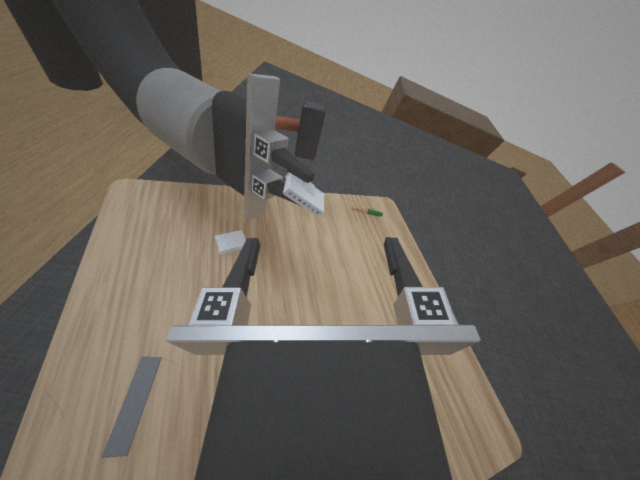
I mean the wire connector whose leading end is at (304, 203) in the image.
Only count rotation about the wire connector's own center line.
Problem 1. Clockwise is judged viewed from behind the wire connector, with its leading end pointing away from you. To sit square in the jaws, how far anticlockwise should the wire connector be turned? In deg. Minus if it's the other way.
-26.4
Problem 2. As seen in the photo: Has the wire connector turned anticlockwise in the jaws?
No
